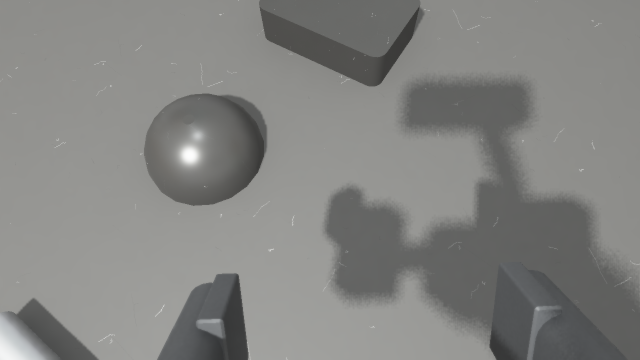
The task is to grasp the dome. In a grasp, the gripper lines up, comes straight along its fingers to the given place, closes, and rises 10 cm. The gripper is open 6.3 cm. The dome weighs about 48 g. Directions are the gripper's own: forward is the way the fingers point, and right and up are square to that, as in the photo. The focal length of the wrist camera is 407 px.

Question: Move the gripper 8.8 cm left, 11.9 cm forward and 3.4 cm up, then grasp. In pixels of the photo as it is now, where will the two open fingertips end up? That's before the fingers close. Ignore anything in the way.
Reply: (104, 116) and (228, 111)

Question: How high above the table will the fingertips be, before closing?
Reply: 3.7 cm

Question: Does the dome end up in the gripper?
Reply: No

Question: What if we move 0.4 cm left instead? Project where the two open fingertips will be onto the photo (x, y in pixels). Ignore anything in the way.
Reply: (227, 316) and (475, 307)

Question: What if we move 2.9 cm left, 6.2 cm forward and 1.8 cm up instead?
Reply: (192, 176) and (356, 169)

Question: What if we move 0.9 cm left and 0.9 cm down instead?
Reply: (211, 346) and (453, 336)
